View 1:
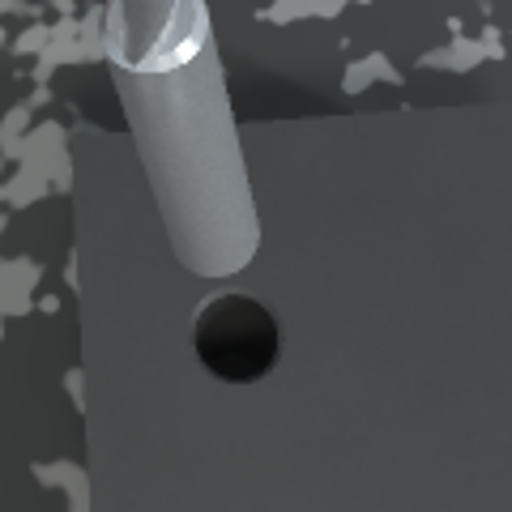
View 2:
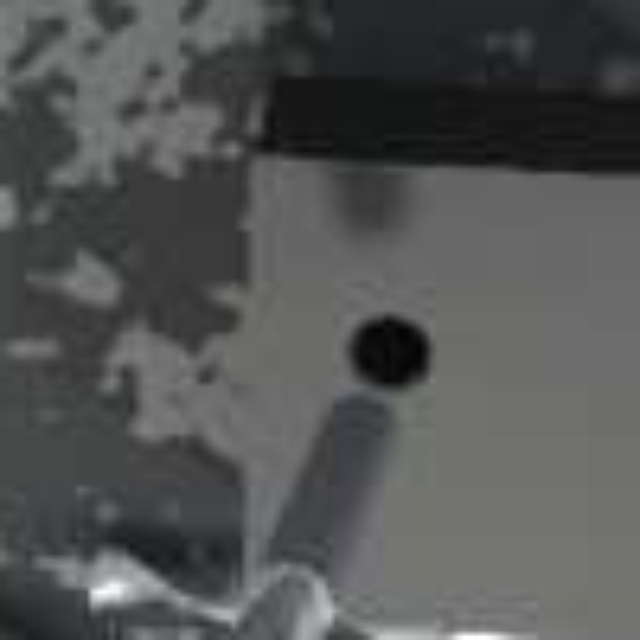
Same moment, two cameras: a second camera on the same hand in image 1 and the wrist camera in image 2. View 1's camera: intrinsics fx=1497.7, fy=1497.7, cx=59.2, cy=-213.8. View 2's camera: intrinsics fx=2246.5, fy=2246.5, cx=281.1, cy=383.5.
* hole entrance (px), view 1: [236, 334]
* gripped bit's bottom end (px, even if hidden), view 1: [215, 237]
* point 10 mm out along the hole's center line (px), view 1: [237, 296]
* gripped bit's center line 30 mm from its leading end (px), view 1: [158, 43]
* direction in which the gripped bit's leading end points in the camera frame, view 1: [0.20, 0.64, 0.74]
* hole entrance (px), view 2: [389, 354]
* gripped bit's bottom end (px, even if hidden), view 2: [362, 426]
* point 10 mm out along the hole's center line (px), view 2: [384, 404]
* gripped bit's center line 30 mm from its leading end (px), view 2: [295, 590]
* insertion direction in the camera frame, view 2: [0.09, -0.47, 0.88]
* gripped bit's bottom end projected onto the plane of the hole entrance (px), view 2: [374, 334]
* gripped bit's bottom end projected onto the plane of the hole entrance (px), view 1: [215, 312]
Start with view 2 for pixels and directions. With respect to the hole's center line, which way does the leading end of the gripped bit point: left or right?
right
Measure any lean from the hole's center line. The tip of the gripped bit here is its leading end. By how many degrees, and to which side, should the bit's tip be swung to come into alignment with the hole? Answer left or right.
7 degrees, left
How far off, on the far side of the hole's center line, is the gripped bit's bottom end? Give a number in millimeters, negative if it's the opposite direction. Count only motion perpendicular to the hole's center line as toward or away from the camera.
-2.0
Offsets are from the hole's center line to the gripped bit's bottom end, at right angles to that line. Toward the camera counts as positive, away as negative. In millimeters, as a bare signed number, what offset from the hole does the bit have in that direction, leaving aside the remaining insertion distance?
2.0
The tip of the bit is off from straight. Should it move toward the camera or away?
toward
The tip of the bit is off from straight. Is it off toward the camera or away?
away
